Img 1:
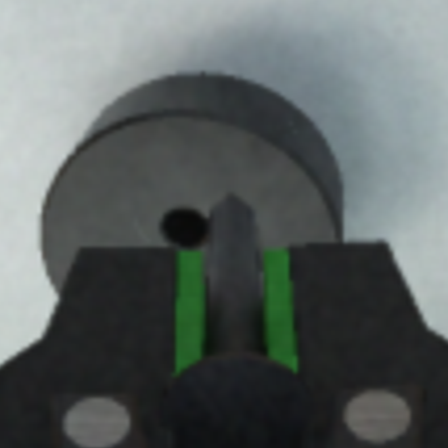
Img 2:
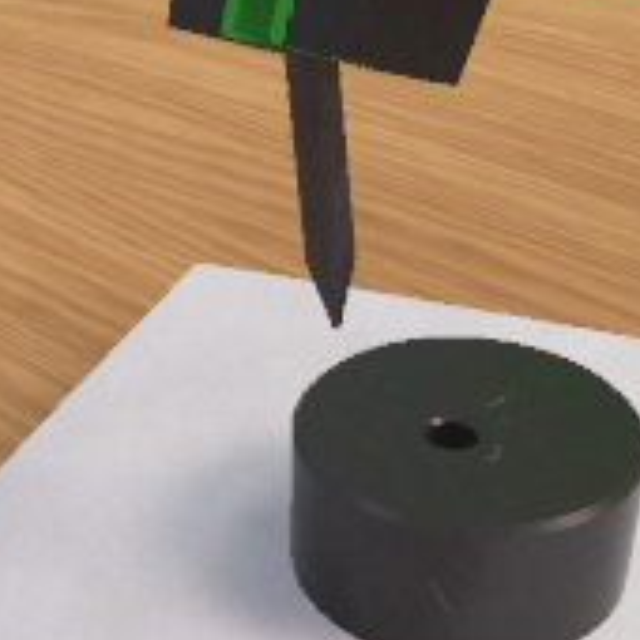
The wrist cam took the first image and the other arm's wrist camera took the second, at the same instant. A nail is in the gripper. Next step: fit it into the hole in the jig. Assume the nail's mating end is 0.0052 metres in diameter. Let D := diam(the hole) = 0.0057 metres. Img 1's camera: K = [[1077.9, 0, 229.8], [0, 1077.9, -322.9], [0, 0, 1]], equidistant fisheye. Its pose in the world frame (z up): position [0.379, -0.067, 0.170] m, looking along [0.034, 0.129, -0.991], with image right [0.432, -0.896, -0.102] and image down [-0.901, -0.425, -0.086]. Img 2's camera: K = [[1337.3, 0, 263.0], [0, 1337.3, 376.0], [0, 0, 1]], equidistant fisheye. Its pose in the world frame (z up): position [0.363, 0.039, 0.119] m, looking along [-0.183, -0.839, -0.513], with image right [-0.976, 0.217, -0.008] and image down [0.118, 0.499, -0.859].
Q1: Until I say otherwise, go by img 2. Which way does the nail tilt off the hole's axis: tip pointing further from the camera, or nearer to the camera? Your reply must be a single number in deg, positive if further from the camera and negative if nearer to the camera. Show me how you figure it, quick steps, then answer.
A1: Tip at (336, 328)
20 mm back along its center line: (319, 144)
If it were straight, that would be at (340, 147)
The difference has a component of 3.9 px further from the camera
At about 3.71 px/mm, that's 3.9 / 3.71 = 1.1 mm
Its back end leans asin(1.1 / 20) = 3° that way, so its tip points nearer to the camera
=> -3
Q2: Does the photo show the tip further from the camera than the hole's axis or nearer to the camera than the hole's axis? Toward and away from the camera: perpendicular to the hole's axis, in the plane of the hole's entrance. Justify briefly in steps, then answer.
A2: Img 2: tip at (336, 328), hole at (452, 432)
Img 1: tip at (231, 196), hole at (184, 228)
Let g be the gap along the axis, d the offset away from img 2's camera, and s the offset to the right in img 2
s ≈ -12.9 mm
In img 2 it looks 9.8 mm out along the axis: 0.84 g + 0.54 d + 0.03 s = 9.8
In img 1 it looks 3.8 mm across the axis (right is positive): 0.89 d - 0.45 s = 3.8
Solving: g = 13.6 mm, d = -2.3 mm
=> Nearer
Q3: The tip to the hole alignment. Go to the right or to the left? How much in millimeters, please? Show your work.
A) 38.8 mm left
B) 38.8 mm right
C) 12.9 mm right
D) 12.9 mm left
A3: Tip at (336, 328), hole at (452, 432)
Gap along the axis ≈ 13.6 mm
Pushed straight in, it lands at (334, 438)
Its miss has a component of 117.8 px to the left
Scale that way ≈ 9.15 px/mm
Offset = 117.8 / 9.15 = 12.9 mm
=> C
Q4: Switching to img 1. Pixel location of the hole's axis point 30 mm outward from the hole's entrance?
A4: (144, 339)
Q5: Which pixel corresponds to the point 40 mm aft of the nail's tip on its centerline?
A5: (235, 362)
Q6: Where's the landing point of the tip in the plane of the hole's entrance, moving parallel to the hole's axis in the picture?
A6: (242, 156)
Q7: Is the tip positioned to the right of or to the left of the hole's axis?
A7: Right
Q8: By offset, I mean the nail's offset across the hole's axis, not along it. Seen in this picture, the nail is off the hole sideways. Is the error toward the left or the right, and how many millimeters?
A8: Toward the right, 4.2 mm
